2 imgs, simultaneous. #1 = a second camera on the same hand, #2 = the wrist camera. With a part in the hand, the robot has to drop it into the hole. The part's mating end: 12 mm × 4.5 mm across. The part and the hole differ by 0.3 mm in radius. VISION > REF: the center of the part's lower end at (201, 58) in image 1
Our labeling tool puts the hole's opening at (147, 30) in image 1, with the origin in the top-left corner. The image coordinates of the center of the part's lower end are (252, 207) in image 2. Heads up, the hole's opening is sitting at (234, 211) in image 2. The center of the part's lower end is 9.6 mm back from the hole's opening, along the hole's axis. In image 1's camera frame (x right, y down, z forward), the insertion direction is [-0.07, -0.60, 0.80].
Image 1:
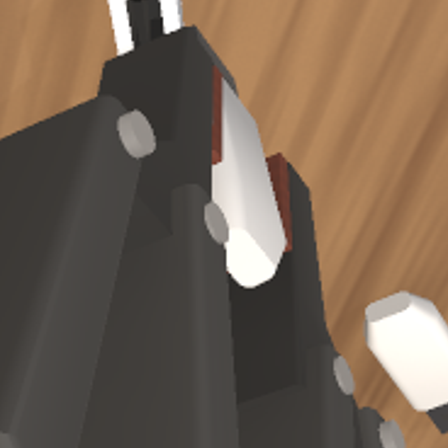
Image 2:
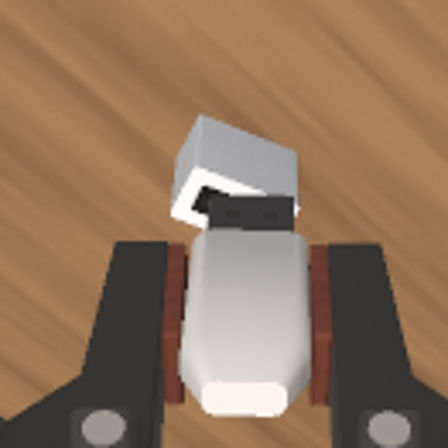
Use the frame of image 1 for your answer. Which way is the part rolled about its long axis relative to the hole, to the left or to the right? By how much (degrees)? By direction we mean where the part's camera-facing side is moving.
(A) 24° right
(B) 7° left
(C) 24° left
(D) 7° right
C
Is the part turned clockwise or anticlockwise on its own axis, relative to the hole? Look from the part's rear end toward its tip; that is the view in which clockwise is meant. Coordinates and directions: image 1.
anticlockwise
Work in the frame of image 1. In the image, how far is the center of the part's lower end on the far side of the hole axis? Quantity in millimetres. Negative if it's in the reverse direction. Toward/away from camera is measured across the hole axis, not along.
-1
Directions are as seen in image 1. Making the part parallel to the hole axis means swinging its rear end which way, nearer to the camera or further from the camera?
further
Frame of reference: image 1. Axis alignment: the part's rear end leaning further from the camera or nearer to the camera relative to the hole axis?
nearer
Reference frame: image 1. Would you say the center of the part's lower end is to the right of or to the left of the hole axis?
right
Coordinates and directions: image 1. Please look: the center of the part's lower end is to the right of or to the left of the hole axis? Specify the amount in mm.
right, 8 mm
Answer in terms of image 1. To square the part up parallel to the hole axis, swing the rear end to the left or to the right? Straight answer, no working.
left
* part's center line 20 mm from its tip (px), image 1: (219, 141)
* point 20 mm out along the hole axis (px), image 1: (149, 113)
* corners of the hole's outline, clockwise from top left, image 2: (203, 183), (279, 213), (265, 237), (189, 209)
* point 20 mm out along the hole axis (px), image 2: (231, 294)
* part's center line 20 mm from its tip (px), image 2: (248, 286)
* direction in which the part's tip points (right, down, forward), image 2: [0.01, -0.51, 0.86]
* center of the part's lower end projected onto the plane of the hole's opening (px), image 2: (252, 170)
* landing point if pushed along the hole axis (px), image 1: (198, 21)
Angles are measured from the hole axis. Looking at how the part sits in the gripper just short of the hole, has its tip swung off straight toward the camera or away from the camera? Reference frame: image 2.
Its tip has swung 5° away from the camera.
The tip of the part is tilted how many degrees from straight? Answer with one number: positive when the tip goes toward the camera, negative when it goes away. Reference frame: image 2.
-5°
